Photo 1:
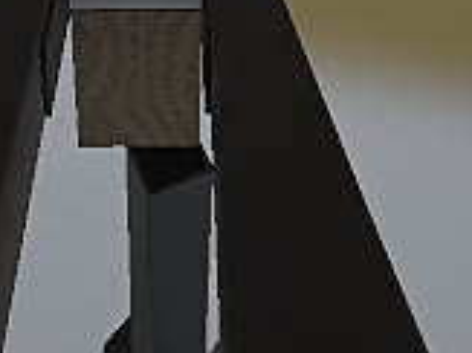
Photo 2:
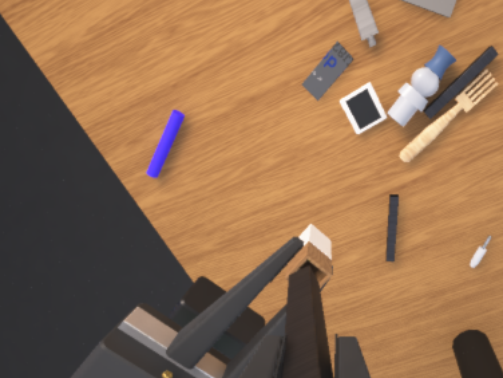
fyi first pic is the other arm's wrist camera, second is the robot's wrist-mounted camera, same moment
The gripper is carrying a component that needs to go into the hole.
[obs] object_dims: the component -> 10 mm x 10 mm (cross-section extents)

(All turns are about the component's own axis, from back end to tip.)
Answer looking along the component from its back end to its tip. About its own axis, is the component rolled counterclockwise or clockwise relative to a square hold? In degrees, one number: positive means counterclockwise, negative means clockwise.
+27
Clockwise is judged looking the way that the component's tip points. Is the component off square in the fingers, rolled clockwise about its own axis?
No
